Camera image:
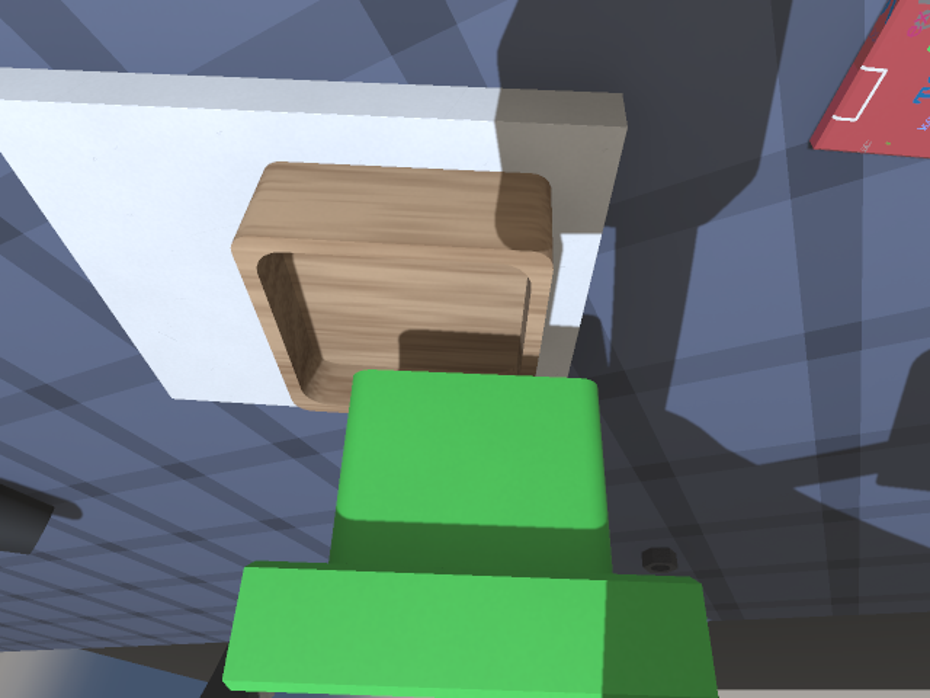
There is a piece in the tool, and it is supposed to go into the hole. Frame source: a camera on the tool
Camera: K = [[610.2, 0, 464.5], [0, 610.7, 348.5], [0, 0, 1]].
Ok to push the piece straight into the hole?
No. Swing the piece's rear end 3.1 degrees left and 8.2 degrees to the near side, pivoting on its leading end. Roll it 2.1 degrees counterclockwise, as seen from its rear end. Move the piece 14.9 mm left and 12.6 mm to the near side. Then guide it straight in.

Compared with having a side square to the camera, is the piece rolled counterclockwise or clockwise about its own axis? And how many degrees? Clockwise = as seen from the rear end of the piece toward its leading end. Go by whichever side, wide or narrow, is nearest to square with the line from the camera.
Clockwise, 1.8 degrees

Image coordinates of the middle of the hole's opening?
[401, 345]

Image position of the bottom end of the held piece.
[471, 421]

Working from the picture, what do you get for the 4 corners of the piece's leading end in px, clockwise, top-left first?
[350, 368], [602, 379], [559, 460], [374, 452]

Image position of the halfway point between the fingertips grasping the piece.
[464, 612]

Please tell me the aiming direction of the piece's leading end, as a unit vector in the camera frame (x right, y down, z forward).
[0.03, -0.88, 0.48]

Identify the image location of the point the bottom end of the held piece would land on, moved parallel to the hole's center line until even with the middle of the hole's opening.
[473, 391]

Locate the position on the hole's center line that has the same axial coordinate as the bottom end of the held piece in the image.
[396, 376]

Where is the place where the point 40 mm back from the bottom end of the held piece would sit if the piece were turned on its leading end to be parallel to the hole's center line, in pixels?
[454, 642]
